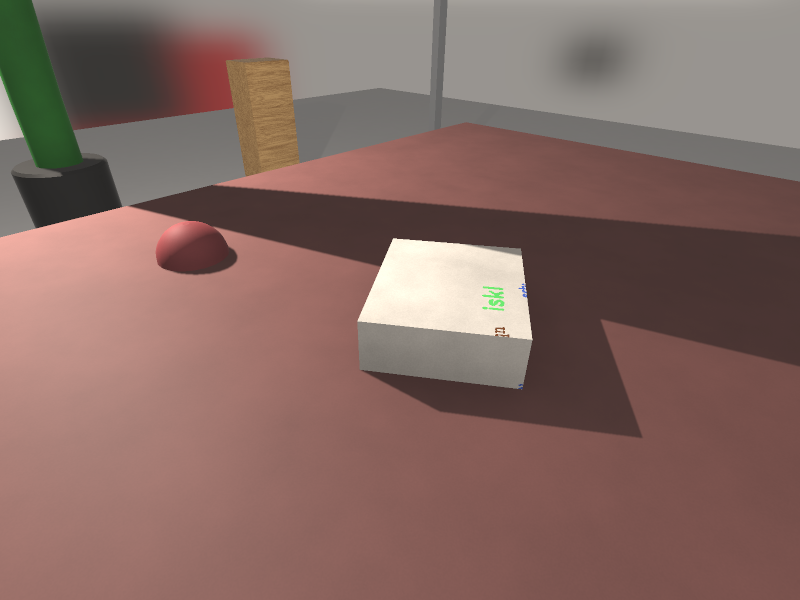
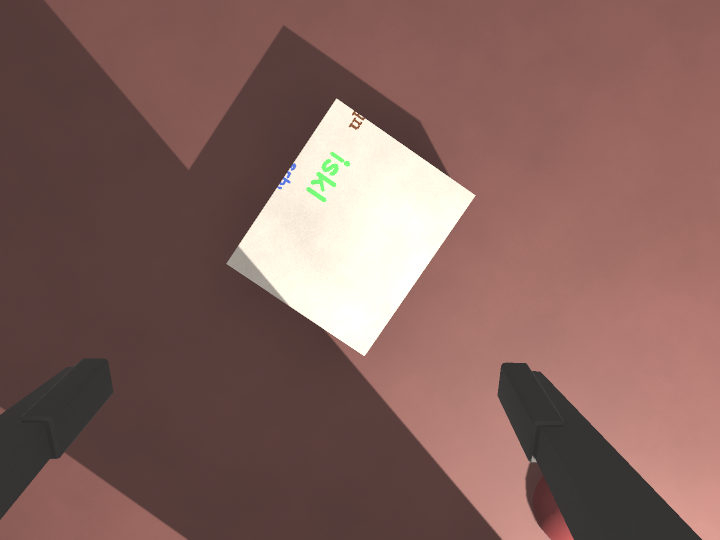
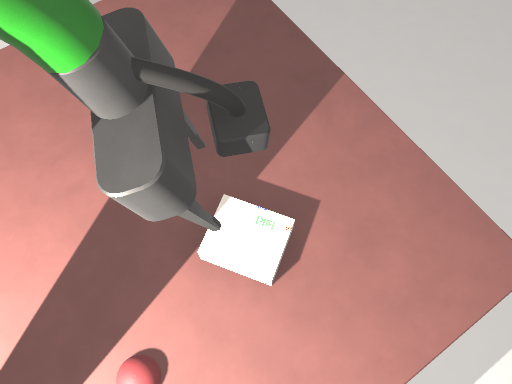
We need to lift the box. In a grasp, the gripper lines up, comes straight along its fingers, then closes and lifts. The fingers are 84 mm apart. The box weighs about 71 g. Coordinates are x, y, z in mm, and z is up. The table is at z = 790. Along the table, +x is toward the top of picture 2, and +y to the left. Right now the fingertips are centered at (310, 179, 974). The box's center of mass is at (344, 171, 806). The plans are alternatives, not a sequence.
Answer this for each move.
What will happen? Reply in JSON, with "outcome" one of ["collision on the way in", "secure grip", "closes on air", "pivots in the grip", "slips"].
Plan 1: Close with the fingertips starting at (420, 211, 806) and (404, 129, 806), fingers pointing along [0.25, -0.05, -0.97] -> {"outcome": "slips"}
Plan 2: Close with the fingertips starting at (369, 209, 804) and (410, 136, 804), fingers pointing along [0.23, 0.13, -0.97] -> {"outcome": "collision on the way in"}
